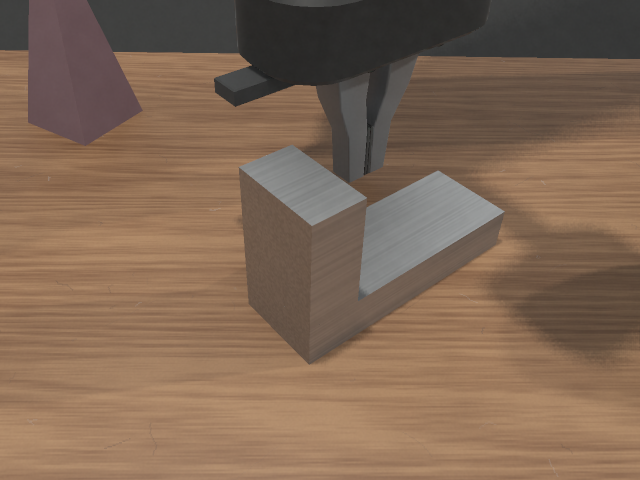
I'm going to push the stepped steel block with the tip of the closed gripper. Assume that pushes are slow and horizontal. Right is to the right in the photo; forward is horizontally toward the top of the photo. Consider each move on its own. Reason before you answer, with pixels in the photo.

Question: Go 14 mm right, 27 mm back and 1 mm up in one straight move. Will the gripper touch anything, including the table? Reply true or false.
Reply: Path of the gripper's tip: (358, 168) to (396, 207)
Height above the table: 7 mm to 8 mm
After 26 mm, a finger hits the stepped steel block at (383, 199).
Answer: true

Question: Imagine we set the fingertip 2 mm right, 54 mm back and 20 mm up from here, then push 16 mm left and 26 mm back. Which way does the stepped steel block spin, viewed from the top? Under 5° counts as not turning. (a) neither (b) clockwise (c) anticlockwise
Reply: Center of mass: (356, 250)
Path: (375, 211) to (328, 263)
The line of the push goes through the center of mass.
That leaves almost no lever to turn it.
Answer: a

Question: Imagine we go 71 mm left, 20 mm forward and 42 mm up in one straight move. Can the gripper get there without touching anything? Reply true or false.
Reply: Path of the gripper's tip: (358, 168) to (186, 50)
Height above the table: 7 mm to 49 mm
Nothing is in the way.
Answer: true

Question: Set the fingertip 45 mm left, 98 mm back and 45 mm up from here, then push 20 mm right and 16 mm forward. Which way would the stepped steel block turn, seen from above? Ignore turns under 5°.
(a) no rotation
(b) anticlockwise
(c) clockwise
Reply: Center of mass: (356, 250)
Path: (214, 237) to (292, 200)
The line of the push goes through the center of mass.
That leaves almost no lever to turn it.
Answer: a

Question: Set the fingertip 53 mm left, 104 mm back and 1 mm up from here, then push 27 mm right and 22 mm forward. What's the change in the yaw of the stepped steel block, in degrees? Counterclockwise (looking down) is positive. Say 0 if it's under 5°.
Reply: Center of mass: (356, 250)
Path: (198, 362) to (290, 309)
The line of the push goes through the center of mass.
That leaves almost no lever to turn it.
Answer: 0
